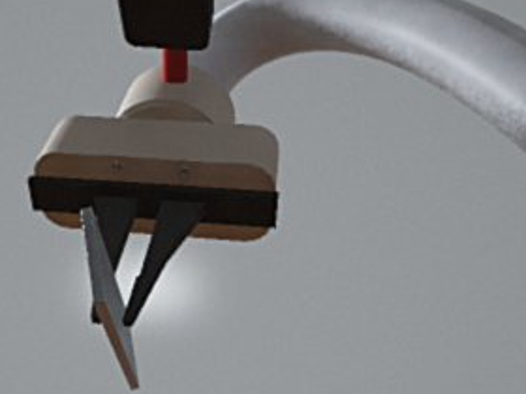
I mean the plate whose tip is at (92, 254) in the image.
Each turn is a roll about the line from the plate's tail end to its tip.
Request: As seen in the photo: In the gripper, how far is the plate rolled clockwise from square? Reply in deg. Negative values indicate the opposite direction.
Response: -18
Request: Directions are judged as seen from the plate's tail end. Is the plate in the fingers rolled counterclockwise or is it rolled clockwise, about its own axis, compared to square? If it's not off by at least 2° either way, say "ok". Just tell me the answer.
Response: Clockwise
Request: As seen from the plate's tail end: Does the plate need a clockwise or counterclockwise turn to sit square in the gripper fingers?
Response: Counterclockwise
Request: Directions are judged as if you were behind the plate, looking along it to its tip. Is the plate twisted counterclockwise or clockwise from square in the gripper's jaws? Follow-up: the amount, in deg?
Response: 18° clockwise
